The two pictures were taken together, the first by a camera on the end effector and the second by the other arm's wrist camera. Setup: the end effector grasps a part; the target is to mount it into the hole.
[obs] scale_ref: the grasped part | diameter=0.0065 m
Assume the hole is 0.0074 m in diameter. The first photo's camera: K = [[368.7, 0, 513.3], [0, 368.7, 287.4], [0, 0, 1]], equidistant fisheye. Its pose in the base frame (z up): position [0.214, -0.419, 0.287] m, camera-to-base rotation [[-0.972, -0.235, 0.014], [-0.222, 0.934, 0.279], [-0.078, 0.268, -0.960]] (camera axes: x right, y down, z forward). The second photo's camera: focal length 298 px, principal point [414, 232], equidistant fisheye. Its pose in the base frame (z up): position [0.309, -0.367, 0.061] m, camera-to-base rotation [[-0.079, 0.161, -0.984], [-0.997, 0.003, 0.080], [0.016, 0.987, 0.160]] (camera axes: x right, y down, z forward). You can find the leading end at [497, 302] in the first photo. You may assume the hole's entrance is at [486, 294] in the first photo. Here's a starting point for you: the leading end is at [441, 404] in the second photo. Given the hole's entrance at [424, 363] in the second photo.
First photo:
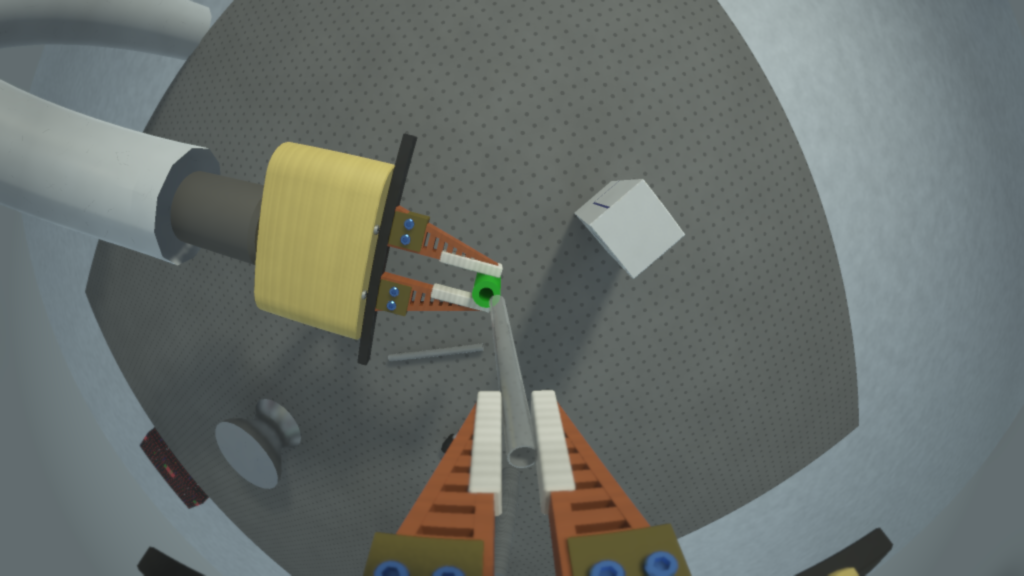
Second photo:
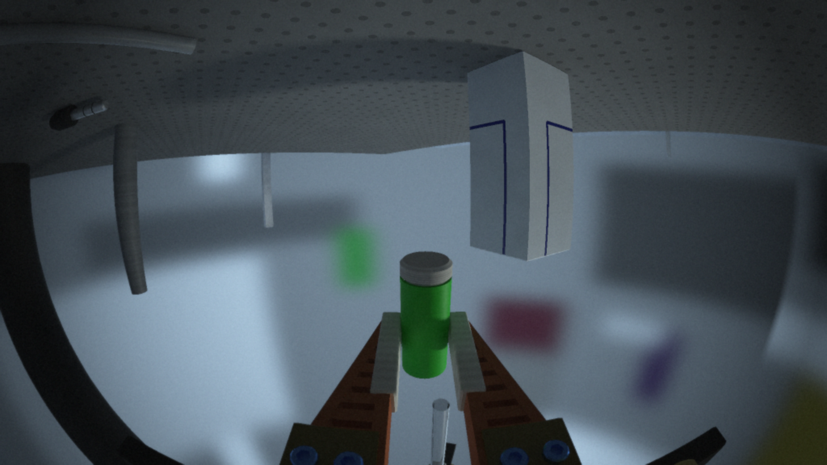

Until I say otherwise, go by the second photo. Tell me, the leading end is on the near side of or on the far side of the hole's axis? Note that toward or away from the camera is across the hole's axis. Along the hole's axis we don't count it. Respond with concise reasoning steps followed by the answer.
The second photo: leading end at [441, 404], hole at [424, 363]
The first photo: leading end at [497, 302], hole at [486, 294]
Let g be the gap along the axis, d the offset away from the second photo's camera, and s the offset to the right in the second photo
s ≈ 6.5 mm
In the second photo it looks 16.1 mm out along the axis: 0.75 g - 0.66 d + 0.03 s = 16.1
In the first photo it looks 4.9 mm across the axis (right is positive): 1.0 d + 0.07 s = 4.9
Solving: g = 25.1 mm, d = 4.4 mm
So: far side

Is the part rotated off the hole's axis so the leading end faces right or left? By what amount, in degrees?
1° left

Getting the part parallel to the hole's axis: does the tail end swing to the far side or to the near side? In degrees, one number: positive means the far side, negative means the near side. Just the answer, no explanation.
-4

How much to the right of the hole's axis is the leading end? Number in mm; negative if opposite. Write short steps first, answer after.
Leading end at [441, 404], hole at [424, 363]
Gap along the axis ≈ 25.1 mm
Pushed straight in, it lands at [444, 355]
Its miss has a component of 20.1 px right
Scale that way ≈ 3.1 px/mm
Offset = 20.1 / 3.1 = 6.5 mm
So: 6.5

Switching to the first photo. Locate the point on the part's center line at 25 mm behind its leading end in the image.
[501, 326]

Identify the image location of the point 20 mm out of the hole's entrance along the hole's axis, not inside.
[484, 309]

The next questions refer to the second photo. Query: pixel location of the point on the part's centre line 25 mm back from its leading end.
[438, 437]

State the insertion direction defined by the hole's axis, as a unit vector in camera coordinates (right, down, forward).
[0.00, -0.96, -0.27]

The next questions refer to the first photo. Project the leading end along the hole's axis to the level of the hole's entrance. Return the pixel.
[497, 284]

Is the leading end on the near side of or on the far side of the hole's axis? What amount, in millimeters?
5.9 mm to the near side

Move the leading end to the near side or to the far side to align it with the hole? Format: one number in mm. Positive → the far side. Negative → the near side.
5.9
